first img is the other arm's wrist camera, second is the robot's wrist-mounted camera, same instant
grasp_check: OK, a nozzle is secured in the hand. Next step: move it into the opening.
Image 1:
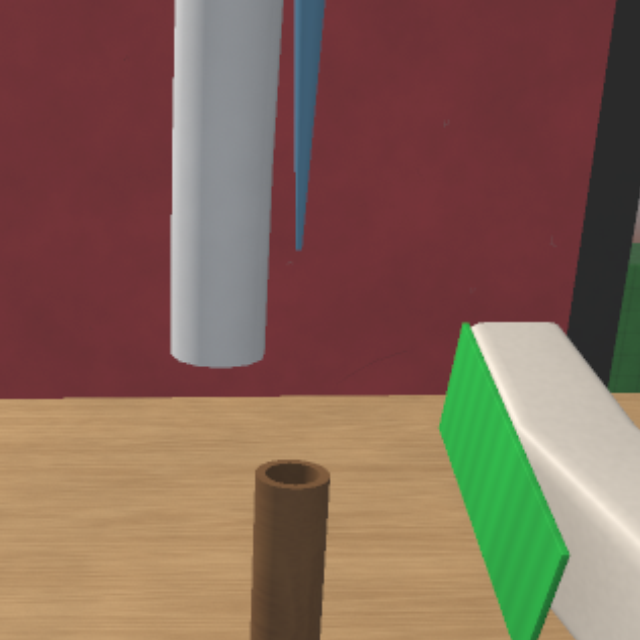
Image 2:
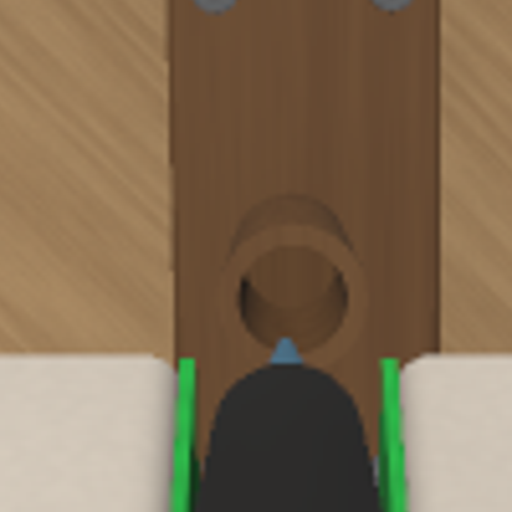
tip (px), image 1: [298, 249]
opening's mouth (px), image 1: [292, 473]
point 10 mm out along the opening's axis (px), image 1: [295, 421]
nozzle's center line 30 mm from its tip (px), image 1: [307, 52]
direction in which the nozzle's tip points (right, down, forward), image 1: [0.00, 0.93, 0.36]
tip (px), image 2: [285, 345]
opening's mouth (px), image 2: [292, 299]
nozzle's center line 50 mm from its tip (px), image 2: [287, 452]
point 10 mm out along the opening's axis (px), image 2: [293, 310]
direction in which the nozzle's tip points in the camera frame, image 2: [0.00, -0.23, 0.97]
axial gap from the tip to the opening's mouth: 40.0 mm
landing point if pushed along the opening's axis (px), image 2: [285, 295]
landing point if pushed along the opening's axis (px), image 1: [288, 474]
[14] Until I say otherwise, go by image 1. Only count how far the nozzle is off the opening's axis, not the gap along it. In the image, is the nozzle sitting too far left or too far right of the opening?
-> Left
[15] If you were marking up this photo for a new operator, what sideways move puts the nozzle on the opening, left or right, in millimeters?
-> Right, 0.7 mm
